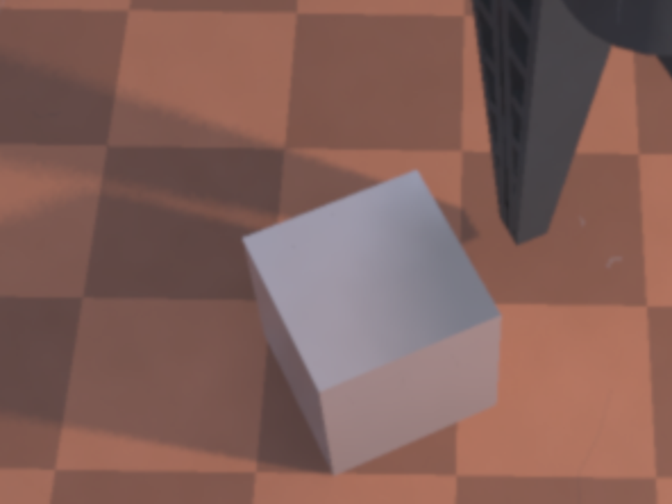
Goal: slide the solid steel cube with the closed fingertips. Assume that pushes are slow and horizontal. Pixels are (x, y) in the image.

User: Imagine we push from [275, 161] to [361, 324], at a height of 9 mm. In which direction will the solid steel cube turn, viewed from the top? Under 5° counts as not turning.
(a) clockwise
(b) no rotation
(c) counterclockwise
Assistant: b

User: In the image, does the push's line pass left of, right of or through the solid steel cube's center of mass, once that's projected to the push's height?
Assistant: Through it

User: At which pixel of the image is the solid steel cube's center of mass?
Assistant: [374, 325]

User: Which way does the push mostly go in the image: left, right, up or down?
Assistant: down
